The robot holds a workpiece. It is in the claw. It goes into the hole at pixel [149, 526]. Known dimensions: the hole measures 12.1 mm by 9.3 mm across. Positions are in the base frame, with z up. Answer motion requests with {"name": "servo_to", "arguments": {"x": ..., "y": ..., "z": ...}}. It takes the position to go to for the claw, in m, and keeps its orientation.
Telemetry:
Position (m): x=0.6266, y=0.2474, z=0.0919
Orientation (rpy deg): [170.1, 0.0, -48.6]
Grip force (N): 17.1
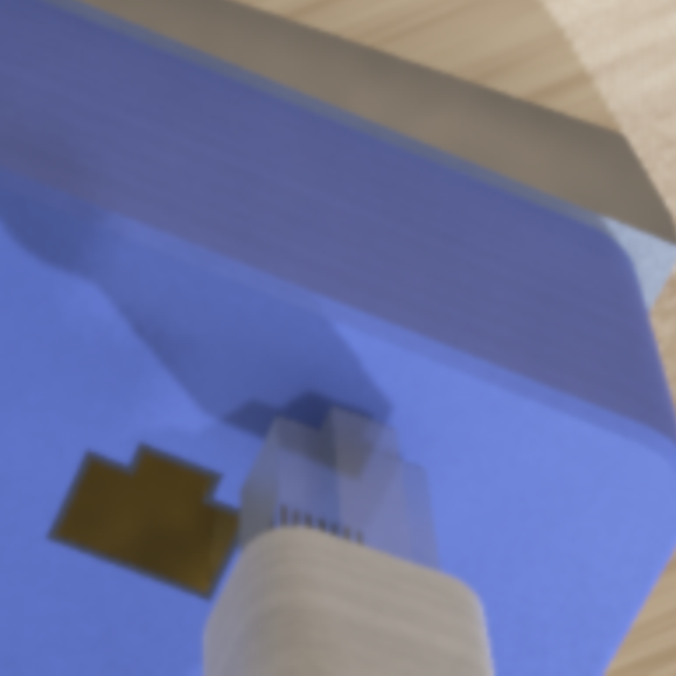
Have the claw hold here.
{"name": "servo_to", "arguments": {"x": 0.6266, "y": 0.2474, "z": 0.0919}}
